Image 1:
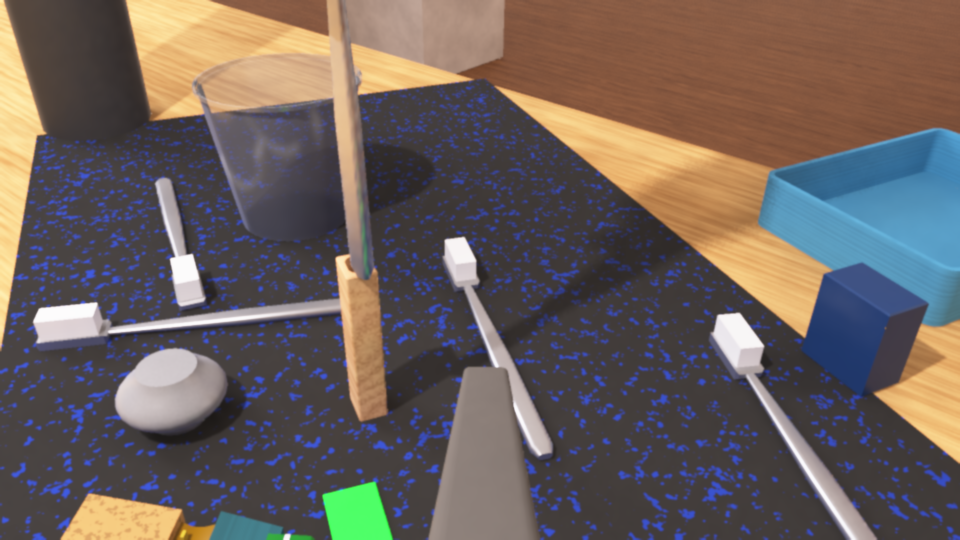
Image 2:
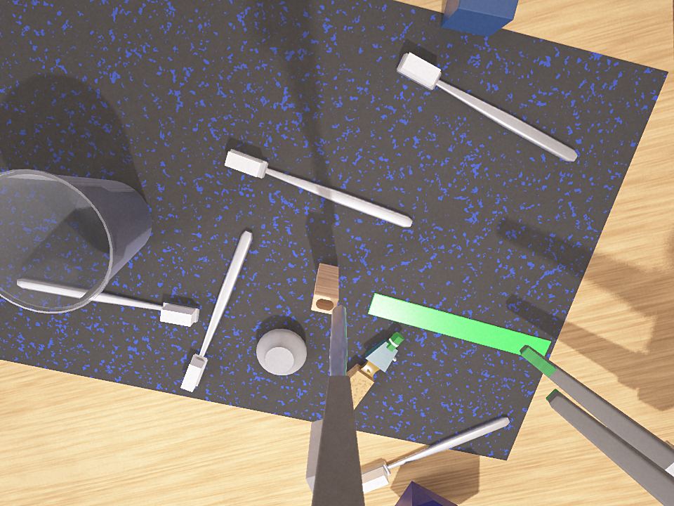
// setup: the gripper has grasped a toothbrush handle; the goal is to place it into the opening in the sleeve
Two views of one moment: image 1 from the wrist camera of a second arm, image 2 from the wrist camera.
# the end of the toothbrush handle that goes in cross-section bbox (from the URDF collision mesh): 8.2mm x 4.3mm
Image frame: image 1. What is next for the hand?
Roll the toothbrush handle 31.9° clockwise, as seen from its tail end. Shift the toothbrush handle 1.9 mm left and 7.9 mm away from the camera. Then slide it straight in.

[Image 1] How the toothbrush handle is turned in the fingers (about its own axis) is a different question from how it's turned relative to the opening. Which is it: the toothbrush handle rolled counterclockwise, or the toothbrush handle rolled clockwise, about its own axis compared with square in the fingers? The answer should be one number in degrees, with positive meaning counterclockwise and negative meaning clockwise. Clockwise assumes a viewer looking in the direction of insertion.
19.7
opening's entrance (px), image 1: (356, 264)
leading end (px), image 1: (363, 276)
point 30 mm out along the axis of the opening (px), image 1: (348, 178)
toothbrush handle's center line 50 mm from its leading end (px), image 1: (348, 123)
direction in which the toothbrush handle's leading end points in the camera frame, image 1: [0.00, 0.84, 0.54]
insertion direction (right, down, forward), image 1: [-0.01, 0.84, 0.54]
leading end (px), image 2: (339, 307)
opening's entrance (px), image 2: (324, 304)
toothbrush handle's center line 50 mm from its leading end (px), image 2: (338, 353)
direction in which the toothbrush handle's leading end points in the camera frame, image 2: [0.01, -0.28, 0.96]
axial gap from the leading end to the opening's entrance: 0.3 mm
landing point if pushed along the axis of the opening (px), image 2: (339, 307)
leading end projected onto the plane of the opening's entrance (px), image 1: (363, 277)
